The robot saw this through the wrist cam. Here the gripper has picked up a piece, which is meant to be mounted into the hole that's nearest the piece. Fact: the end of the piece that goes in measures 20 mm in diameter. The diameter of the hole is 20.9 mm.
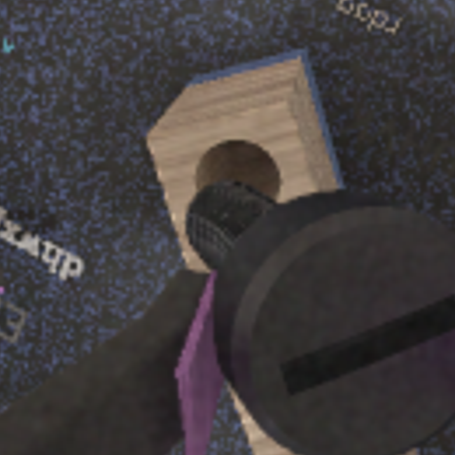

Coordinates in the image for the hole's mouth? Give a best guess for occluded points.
x=237, y=181
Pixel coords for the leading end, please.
x=227, y=222
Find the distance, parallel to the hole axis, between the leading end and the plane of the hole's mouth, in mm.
Unclear at this size: roughly 6 to 31 mm. A closer look would help.
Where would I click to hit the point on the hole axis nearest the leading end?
x=227, y=207
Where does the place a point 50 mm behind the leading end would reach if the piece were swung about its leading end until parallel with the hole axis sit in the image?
x=195, y=312
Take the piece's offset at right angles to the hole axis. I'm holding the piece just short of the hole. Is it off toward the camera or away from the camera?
It's off away from the camera.
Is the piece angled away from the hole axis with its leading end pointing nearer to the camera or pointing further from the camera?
further
